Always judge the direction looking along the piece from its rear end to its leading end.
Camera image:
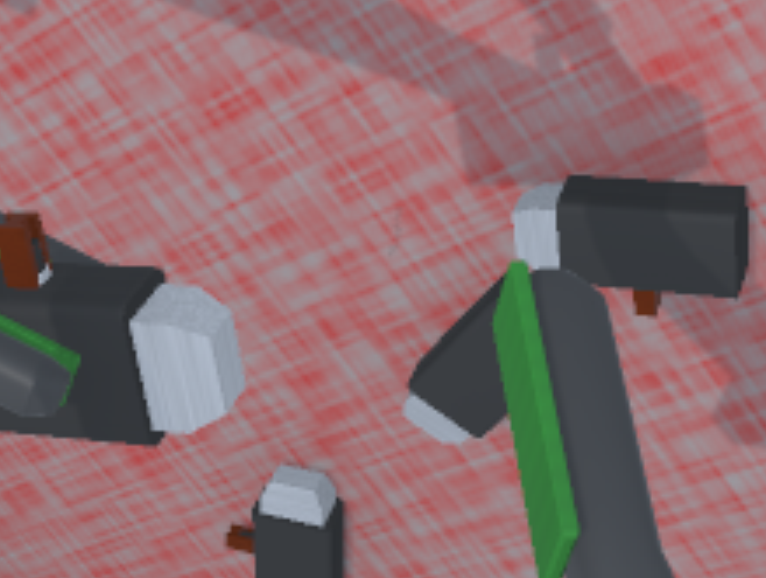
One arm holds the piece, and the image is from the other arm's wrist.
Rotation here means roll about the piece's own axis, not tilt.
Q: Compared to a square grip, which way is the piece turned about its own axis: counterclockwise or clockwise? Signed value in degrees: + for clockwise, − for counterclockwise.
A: 1
